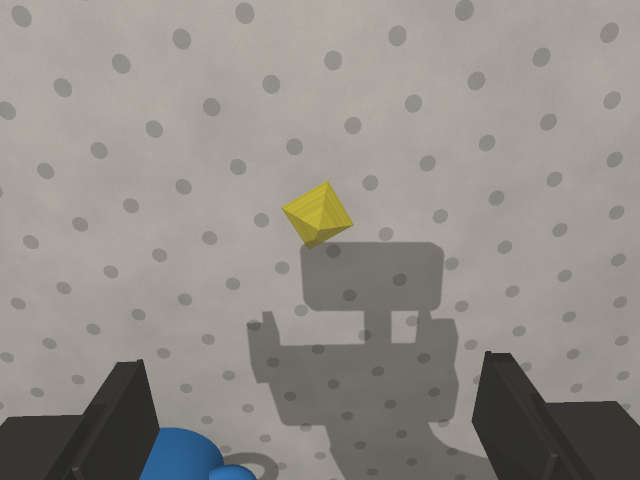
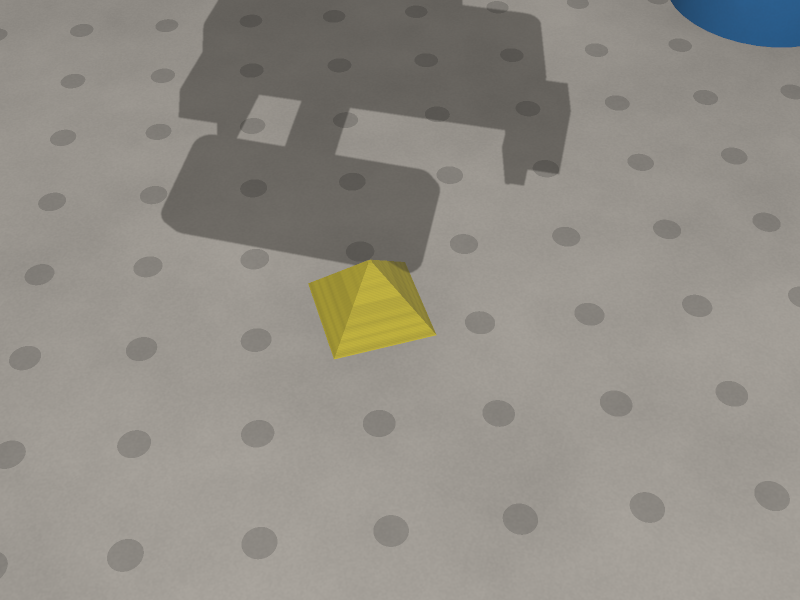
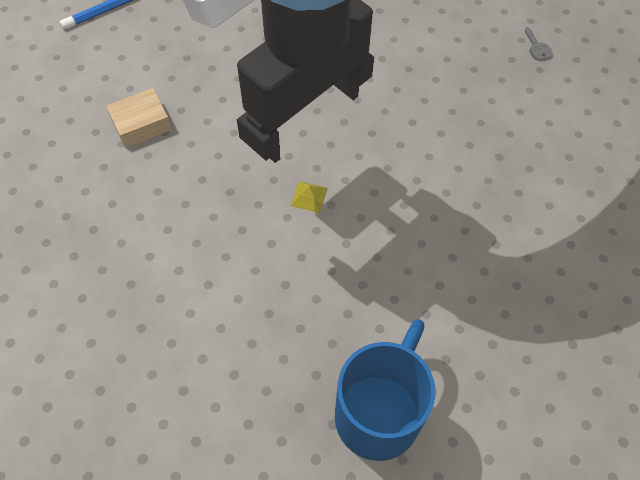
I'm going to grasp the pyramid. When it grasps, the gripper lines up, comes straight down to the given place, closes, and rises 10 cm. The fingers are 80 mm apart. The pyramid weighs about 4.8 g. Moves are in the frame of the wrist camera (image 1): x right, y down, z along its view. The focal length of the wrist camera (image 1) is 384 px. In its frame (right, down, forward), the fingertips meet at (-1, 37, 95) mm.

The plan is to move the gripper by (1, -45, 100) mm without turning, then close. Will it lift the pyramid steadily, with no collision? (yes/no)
no
